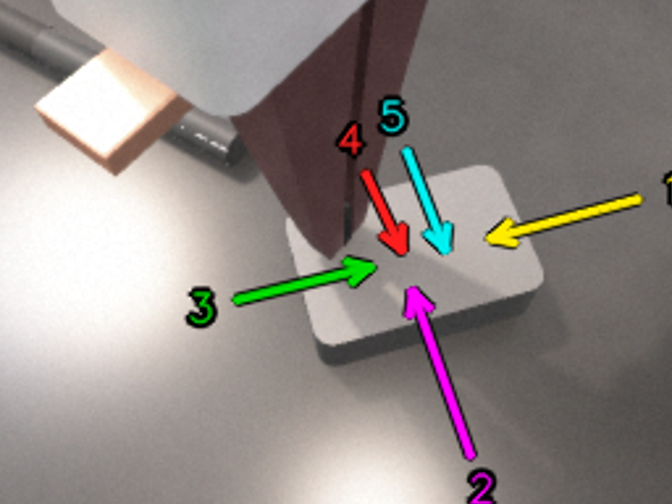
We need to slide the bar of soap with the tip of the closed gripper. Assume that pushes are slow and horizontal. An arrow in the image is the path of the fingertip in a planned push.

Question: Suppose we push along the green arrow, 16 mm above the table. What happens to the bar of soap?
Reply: It slides along with almost no turn.
